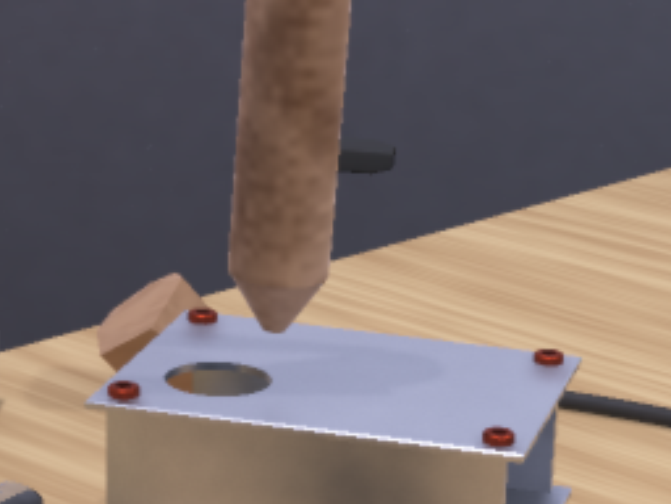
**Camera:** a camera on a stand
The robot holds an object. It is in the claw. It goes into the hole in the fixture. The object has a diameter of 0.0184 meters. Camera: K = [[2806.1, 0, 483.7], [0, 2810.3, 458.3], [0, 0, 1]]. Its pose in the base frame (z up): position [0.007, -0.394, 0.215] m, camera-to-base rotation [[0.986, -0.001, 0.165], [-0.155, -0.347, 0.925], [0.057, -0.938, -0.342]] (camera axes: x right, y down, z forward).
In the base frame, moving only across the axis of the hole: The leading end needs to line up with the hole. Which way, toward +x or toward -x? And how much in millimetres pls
9.8 mm -x
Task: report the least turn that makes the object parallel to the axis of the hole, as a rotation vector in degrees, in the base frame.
[-2, -2, 0]
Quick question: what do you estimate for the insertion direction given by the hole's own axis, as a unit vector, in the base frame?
[0.00, 0.00, -1.00]
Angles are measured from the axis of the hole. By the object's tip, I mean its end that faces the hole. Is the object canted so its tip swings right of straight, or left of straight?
Left
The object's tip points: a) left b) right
a
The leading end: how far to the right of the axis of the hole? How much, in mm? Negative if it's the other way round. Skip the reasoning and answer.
+9.9
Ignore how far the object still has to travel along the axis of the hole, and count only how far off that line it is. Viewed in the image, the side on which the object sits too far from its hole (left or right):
Right
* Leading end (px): [273, 328]
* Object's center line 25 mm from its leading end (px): [283, 197]
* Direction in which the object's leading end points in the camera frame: [-0.10, 0.93, 0.37]
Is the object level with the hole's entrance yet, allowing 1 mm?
No
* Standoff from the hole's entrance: 10.2 mm
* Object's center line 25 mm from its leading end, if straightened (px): [278, 196]
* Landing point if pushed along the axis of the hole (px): [272, 381]
